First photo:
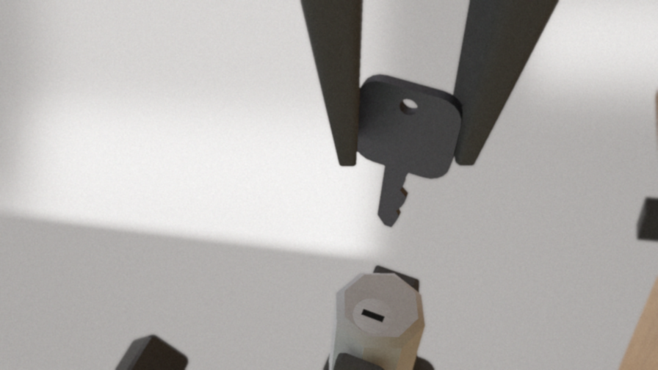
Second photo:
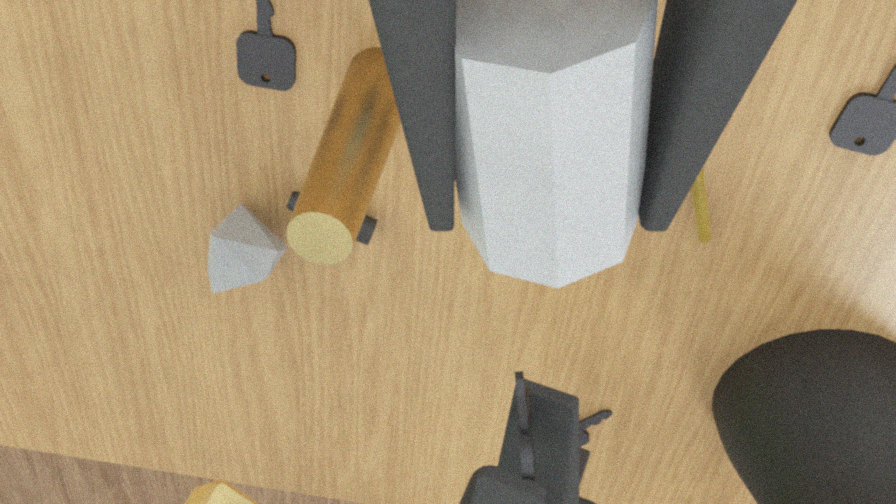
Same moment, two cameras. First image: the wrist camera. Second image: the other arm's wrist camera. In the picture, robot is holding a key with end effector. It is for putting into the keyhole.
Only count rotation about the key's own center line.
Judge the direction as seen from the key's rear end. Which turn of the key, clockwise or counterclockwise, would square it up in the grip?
Counterclockwise

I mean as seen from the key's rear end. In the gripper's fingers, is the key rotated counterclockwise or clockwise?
Clockwise

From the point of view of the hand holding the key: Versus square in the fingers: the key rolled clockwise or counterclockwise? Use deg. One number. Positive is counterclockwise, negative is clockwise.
-22

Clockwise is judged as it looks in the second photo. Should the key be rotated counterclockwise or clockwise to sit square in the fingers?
Clockwise

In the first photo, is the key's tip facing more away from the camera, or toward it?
Away
